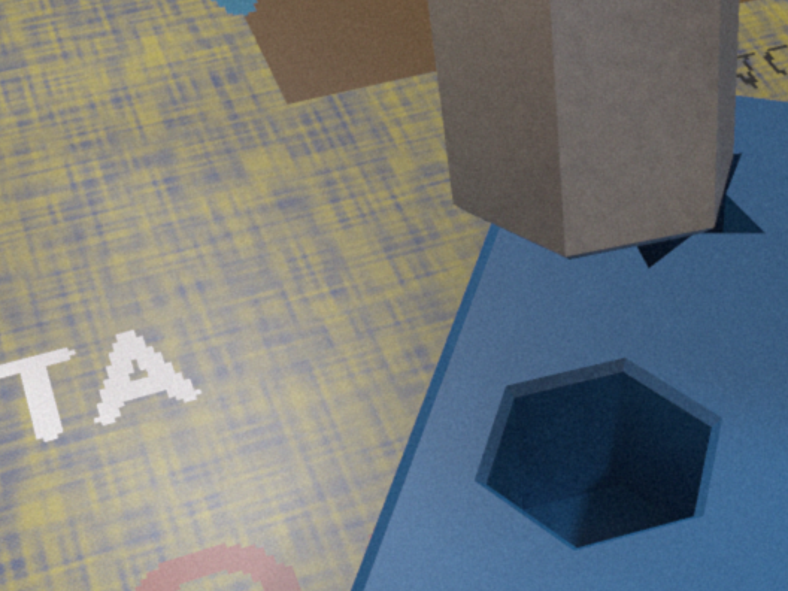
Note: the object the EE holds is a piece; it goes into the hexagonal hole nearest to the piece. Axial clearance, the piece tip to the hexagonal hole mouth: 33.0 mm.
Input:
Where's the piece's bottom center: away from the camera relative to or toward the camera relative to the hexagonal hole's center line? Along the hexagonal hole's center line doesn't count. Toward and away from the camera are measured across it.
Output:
Toward

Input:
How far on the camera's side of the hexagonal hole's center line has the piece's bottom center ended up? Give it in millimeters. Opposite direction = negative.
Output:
1.0

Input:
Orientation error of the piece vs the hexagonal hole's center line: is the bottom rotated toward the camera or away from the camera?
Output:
Toward

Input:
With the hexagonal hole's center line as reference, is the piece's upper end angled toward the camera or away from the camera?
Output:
Away

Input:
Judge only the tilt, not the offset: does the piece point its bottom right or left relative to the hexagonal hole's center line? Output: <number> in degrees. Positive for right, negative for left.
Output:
2
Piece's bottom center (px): [597, 188]
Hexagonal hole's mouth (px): [601, 448]
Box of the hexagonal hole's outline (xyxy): [489, 368, 710, 537]
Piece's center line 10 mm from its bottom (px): [593, 69]
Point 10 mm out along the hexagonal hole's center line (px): [601, 379]
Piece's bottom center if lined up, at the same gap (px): [600, 180]
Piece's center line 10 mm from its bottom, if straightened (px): [597, 79]
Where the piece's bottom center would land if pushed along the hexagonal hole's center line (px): [598, 456]
